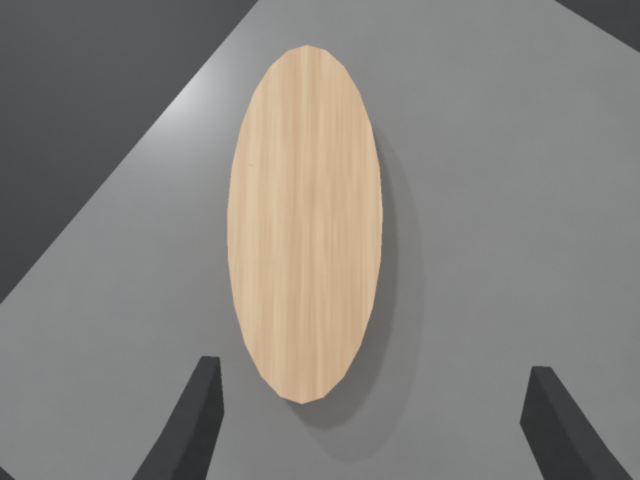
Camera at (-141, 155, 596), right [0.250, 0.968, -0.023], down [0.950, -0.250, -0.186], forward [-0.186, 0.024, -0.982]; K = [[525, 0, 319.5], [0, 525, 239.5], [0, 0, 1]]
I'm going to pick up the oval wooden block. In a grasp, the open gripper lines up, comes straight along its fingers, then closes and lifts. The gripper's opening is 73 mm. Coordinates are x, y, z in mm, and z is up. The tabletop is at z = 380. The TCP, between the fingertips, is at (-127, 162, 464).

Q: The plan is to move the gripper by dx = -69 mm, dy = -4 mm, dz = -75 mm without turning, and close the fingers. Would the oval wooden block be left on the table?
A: No.

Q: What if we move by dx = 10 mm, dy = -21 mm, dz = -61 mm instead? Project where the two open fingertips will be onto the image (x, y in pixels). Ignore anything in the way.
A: (207, 415) and (415, 422)

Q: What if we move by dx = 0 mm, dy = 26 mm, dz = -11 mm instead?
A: (324, 358) and (604, 366)

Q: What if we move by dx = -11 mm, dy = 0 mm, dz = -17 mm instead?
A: (226, 341) and (490, 348)

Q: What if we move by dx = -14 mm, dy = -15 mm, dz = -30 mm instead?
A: (184, 345) and (426, 352)

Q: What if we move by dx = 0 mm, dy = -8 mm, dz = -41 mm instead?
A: (223, 381) and (452, 389)

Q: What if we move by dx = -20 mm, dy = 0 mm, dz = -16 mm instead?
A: (218, 310) and (481, 318)

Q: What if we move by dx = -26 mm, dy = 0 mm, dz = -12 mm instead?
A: (211, 289) and (479, 296)
